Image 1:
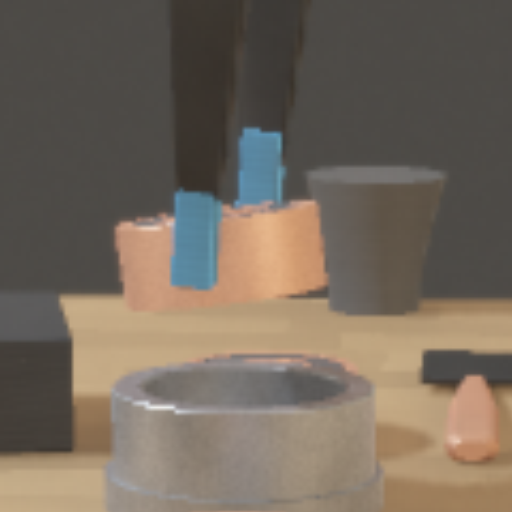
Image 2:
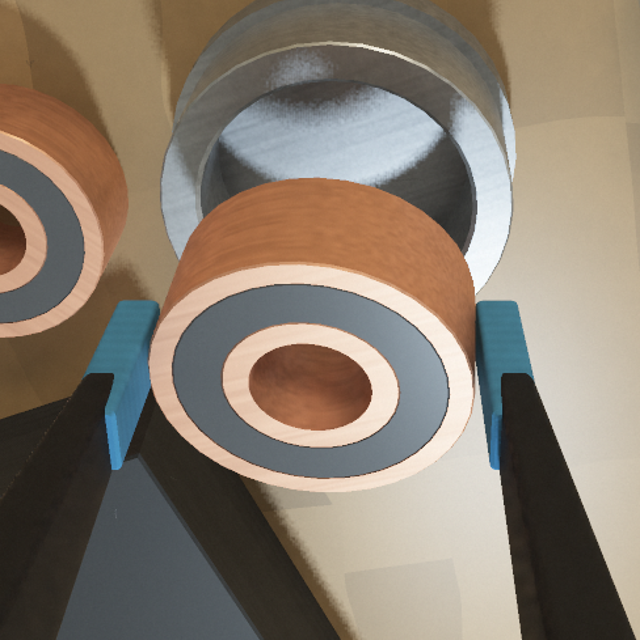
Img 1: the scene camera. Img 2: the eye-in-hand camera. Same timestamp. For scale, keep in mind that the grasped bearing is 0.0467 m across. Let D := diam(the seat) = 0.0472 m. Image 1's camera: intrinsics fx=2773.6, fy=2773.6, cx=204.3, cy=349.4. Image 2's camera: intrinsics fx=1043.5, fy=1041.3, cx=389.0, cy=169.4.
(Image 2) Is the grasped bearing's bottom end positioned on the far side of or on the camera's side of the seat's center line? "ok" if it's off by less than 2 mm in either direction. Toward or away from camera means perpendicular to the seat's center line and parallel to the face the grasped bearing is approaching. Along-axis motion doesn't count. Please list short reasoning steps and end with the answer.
Image 2: leading end at (326, 298), seat at (336, 209)
Image 1: leading end at (226, 295), seat at (243, 385)
Let g be the gap along the axis, d the offset away from image 2's camera, and s the offset to the right in image 2
s ≈ 0.5 mm
In image 2 it looks 14.0 mm out along the axis: 0.5 g + 0.87 d = 14.0
In image 1 it looks 20.7 mm out along the axis: 0.98 g + 0.08 d - 0.18 s = 20.7
Solving: g = 20.9 mm, d = 4.1 mm
=> Far side

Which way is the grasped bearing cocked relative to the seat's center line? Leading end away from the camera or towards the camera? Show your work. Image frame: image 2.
Leading end at (326, 298)
10 mm back along its center line: (318, 343)
If it were straight, that would be at (320, 336)
The difference has a component of 7.9 px away from the camera
At about 5.45 px/mm, that's 7.9 / 5.45 = 1.4 mm
Its back end leans asin(1.4 / 10) = 8° that way, so its leading end points towards the camera
=> Towards
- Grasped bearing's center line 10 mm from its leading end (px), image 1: (221, 252)
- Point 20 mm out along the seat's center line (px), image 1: (243, 300)
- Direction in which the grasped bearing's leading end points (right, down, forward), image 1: [0.12, 0.99, 0.10]
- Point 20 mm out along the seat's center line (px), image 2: (326, 272)
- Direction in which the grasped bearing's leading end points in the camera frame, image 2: [0.07, -0.58, 0.81]
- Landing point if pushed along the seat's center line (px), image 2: (335, 230)
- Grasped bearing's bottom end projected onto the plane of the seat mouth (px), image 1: (226, 384)

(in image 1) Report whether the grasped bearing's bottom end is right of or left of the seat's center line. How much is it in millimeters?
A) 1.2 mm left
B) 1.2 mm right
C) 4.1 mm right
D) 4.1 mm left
D

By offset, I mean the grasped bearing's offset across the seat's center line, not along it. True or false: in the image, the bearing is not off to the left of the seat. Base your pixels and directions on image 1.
False
